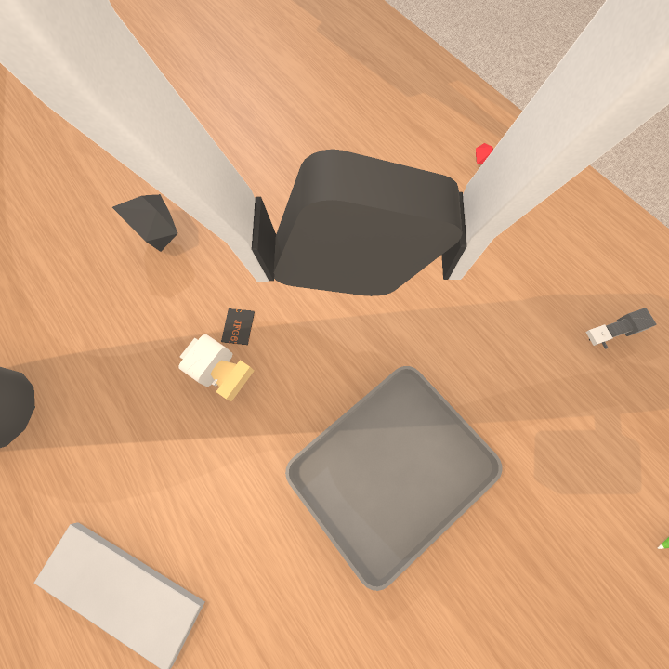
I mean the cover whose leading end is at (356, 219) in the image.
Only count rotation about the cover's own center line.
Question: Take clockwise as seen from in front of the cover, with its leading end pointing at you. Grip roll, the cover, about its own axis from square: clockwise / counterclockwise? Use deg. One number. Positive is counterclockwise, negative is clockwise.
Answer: 21
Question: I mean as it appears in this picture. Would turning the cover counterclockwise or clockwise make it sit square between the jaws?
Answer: Counterclockwise
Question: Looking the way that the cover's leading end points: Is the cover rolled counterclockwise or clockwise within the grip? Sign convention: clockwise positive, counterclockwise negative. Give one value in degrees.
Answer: 21
